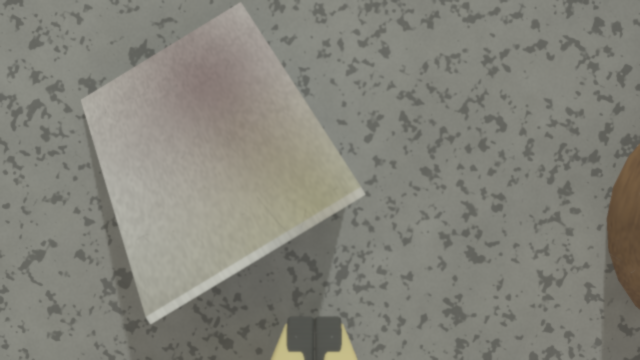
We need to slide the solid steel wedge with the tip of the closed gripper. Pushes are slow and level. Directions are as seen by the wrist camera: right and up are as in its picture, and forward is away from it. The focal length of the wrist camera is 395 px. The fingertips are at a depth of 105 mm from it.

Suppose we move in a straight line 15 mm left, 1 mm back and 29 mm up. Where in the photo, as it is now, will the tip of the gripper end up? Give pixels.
(257, 216)

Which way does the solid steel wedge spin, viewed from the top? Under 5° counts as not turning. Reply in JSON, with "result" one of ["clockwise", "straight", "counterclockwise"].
{"result": "straight"}
